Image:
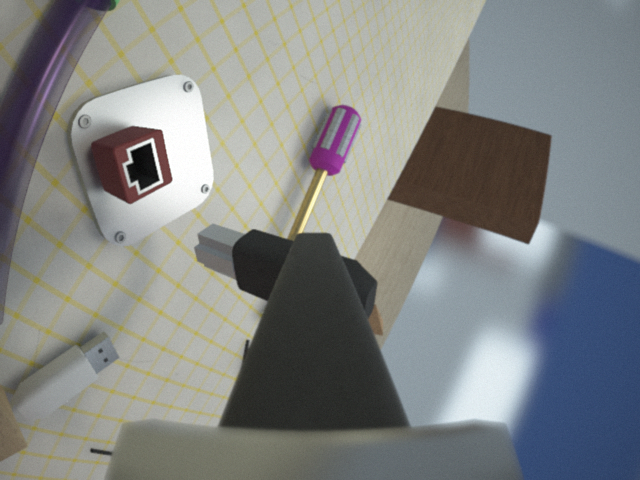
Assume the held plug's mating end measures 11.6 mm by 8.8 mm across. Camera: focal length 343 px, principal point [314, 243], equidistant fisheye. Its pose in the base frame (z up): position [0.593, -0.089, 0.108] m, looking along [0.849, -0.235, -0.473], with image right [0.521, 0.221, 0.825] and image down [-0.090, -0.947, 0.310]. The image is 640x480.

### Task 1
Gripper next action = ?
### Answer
Swing the held plug's back end 4° down in the image and 4° towards the camera, pivoting on its tip. Roll it 3° counterclockwise, as seen from its back end. Move the held plug 14 mm up in the image and 23 mm towards the camera. Then guide it straight in.

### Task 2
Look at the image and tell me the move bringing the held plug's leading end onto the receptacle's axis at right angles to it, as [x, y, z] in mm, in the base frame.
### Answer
[-17.2, 20.4, 0.0]

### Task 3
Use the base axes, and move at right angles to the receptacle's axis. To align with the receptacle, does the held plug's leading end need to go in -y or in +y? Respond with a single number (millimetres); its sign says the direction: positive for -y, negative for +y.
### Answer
-20

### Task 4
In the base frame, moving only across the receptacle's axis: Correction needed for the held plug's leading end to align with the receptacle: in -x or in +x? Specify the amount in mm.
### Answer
-x, 17 mm
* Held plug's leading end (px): [207, 244]
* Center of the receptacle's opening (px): [145, 166]
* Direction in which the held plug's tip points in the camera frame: [-0.88, -0.26, 0.41]
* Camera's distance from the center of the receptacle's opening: 10.0 cm
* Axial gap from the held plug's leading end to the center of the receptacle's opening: 13 mm
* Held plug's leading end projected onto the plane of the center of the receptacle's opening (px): [182, 232]
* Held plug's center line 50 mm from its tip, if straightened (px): [356, 314]
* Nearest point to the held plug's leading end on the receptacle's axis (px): [169, 174]
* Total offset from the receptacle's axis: 27 mm
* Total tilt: 5°
